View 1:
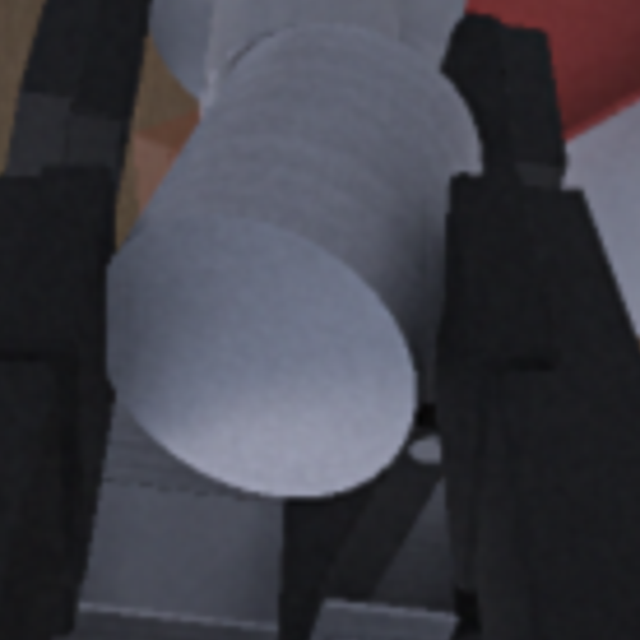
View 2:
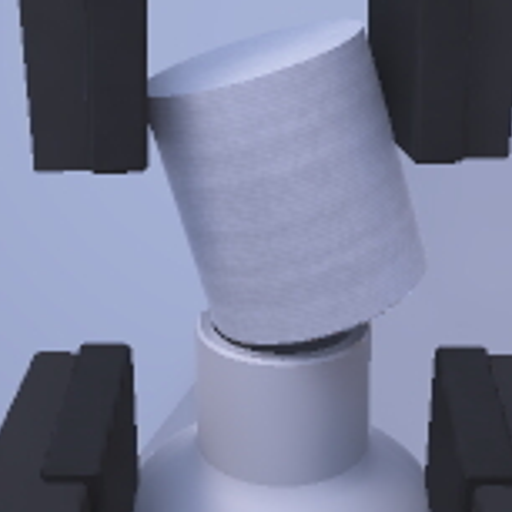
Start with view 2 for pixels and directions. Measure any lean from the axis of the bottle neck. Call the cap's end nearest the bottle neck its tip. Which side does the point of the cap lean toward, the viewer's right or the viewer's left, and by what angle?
The viewer's right, 16.8°
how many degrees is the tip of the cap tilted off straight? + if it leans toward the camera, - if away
-1.6°
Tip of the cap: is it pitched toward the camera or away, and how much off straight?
Away, 1.6°
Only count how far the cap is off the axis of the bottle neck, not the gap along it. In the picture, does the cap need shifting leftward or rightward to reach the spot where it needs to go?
It needs shifting leftward.
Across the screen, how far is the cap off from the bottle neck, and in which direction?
3.9 mm to the right
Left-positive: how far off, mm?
-3.9 mm
